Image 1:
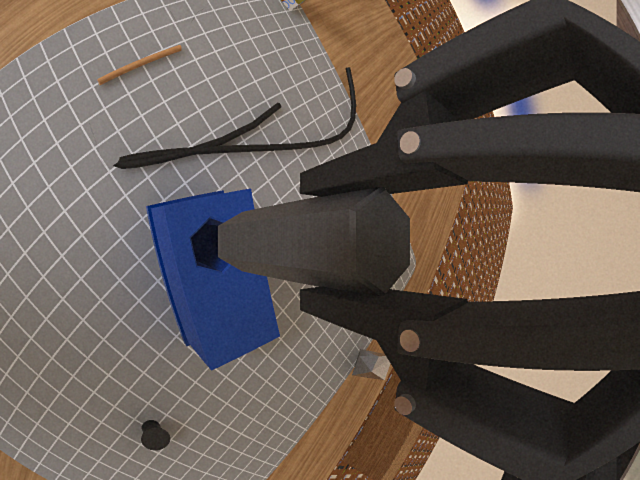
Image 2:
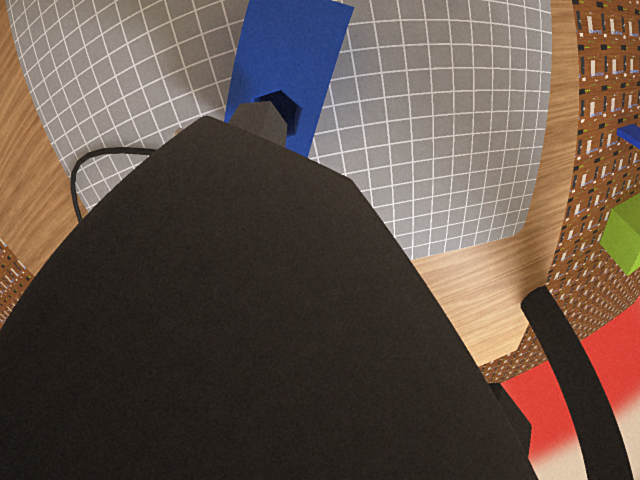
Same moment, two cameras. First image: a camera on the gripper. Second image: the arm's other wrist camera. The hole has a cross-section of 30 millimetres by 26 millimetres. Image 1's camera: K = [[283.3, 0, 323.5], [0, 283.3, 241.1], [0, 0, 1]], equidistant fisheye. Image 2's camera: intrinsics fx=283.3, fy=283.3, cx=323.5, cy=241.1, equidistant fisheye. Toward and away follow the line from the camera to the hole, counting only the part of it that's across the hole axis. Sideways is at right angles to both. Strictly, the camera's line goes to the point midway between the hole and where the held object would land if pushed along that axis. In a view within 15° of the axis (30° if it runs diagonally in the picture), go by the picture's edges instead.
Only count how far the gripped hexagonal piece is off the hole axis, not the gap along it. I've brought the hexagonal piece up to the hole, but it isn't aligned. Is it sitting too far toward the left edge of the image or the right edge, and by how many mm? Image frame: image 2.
The left edge, 6.3 mm
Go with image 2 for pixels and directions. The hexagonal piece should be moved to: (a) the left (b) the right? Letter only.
b
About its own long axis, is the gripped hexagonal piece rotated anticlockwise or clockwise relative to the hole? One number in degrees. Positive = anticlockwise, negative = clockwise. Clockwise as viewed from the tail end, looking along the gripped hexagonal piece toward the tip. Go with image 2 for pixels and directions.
-14
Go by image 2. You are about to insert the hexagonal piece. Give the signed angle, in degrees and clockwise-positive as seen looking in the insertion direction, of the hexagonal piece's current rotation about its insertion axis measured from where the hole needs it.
+14°
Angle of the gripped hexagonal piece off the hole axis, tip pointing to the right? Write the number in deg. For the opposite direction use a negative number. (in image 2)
-2
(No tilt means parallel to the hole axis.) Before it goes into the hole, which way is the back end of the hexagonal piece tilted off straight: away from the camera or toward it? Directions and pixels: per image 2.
The back end is tilted 4° away from the camera.
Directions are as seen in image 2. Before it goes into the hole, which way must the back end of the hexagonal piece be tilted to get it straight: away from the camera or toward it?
The back end must be tilted 4° toward the camera.
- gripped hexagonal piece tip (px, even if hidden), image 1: [241, 241]
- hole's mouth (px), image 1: [216, 245]
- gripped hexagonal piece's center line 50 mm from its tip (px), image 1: [301, 241]
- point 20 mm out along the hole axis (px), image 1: [232, 249]
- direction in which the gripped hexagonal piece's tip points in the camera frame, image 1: [-0.66, 0.00, 0.75]
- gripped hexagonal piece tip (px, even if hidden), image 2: [257, 125]
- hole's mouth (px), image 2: [274, 116]
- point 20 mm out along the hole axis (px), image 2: [271, 126]
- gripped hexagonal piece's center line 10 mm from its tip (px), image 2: [255, 133]
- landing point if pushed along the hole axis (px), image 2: [261, 117]
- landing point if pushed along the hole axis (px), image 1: [226, 239]
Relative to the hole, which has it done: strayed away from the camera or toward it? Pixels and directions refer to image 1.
away
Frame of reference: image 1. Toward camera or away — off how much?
5.3 mm away from the camera.
